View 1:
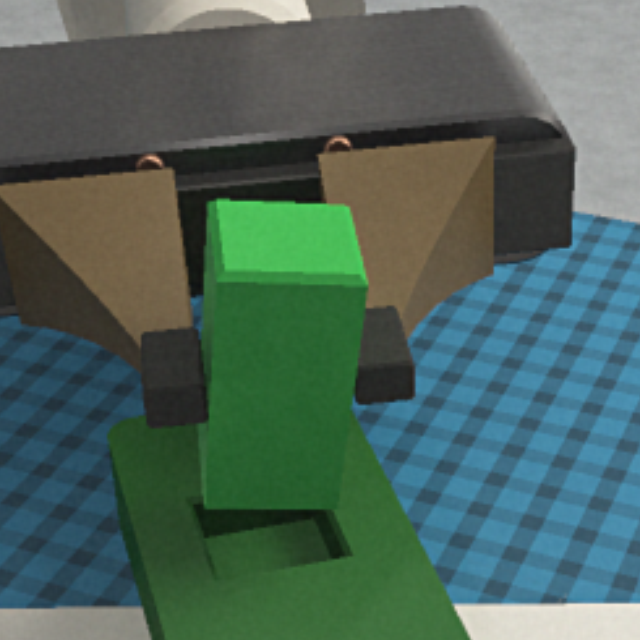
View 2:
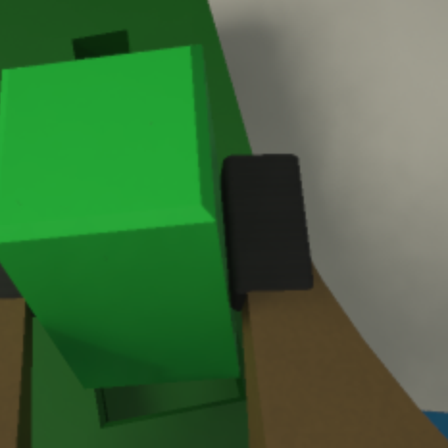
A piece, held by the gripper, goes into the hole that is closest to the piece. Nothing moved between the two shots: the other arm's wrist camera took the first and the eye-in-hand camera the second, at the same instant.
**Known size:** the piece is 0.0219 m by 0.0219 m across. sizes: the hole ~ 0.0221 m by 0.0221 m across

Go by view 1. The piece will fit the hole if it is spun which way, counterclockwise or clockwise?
counterclockwise
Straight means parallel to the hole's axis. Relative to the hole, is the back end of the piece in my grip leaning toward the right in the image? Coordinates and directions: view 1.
Yes
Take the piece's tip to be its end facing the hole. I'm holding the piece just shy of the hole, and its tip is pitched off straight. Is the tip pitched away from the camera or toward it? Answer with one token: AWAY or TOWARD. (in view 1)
AWAY
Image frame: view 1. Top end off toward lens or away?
toward
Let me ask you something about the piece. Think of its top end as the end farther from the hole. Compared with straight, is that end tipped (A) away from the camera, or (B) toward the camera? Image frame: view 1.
B
